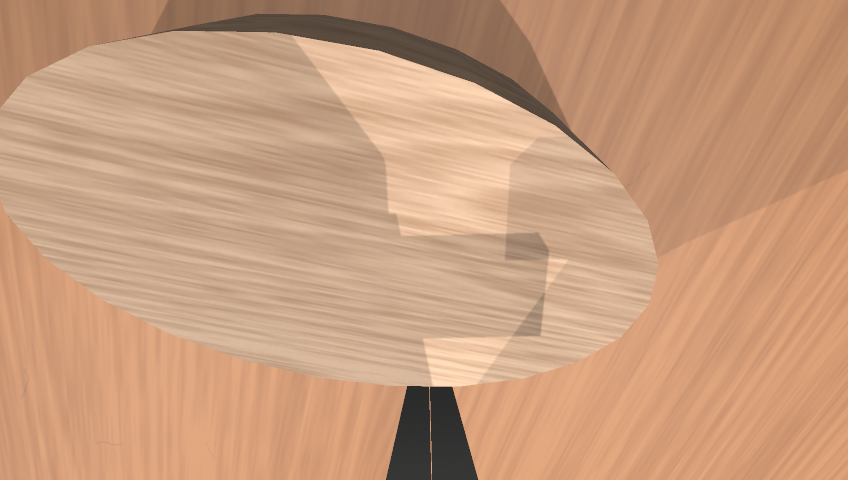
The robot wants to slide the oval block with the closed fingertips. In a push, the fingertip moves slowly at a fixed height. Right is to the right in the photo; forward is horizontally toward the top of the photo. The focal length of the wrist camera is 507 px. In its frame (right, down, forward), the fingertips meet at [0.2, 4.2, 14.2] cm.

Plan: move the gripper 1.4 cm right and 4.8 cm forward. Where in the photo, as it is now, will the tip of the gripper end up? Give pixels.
[488, 236]

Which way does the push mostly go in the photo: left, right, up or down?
up

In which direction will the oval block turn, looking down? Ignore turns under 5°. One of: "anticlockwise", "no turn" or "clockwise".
anticlockwise
